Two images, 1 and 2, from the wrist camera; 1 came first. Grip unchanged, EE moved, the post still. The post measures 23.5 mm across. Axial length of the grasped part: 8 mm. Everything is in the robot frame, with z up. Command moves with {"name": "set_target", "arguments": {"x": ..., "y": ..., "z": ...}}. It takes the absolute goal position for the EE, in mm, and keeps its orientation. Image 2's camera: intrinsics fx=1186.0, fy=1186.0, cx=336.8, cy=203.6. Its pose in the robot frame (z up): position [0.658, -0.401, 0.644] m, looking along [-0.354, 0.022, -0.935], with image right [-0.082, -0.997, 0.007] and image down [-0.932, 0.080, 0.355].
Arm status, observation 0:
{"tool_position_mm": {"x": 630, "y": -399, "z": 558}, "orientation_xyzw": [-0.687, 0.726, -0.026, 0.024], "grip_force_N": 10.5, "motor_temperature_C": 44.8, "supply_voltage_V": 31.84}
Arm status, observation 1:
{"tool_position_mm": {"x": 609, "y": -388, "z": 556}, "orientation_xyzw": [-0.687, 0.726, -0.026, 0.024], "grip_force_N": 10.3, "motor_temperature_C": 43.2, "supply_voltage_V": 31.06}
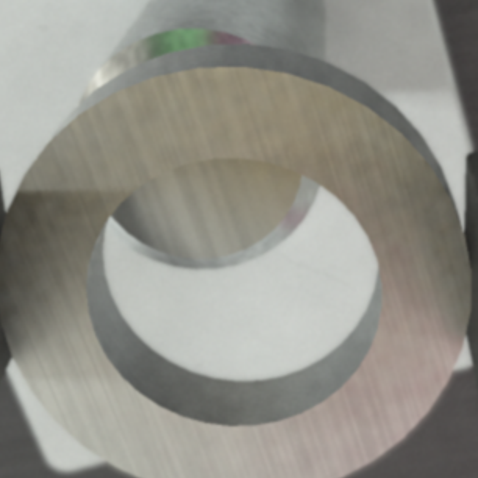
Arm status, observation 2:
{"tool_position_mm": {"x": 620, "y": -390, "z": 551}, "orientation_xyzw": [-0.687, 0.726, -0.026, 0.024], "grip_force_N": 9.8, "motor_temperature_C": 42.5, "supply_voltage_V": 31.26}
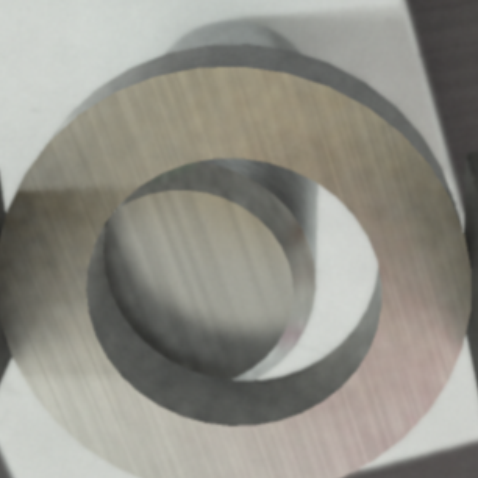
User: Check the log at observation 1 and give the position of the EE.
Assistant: {"x": 609, "y": -388, "z": 556}
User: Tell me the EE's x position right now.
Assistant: 620
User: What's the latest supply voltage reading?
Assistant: 31.26 V
